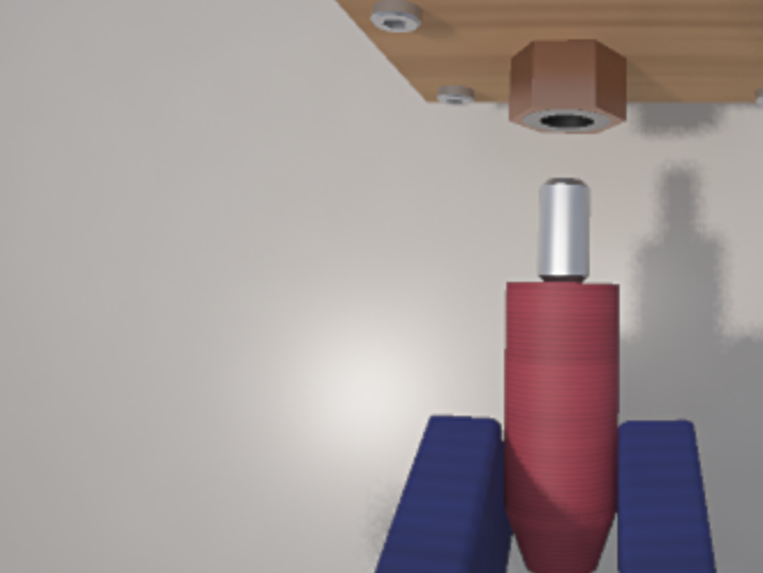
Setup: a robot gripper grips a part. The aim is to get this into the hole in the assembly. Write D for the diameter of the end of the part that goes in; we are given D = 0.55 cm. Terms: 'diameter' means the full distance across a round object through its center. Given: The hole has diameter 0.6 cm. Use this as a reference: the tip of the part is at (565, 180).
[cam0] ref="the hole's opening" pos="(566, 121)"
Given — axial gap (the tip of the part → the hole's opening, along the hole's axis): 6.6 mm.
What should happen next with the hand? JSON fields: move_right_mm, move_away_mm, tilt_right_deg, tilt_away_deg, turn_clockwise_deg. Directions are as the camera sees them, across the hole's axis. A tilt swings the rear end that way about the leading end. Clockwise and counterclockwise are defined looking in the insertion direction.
{"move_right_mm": 0.1, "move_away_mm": 0.0, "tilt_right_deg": 1, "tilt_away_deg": 0, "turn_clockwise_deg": 0}
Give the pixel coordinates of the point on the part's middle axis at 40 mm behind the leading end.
(561, 545)
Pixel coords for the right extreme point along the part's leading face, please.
(582, 181)
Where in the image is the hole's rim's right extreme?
(594, 121)
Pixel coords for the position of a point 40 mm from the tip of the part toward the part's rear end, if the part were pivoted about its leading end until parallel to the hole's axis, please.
(564, 545)
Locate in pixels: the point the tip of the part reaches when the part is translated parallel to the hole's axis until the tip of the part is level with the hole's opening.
(566, 121)
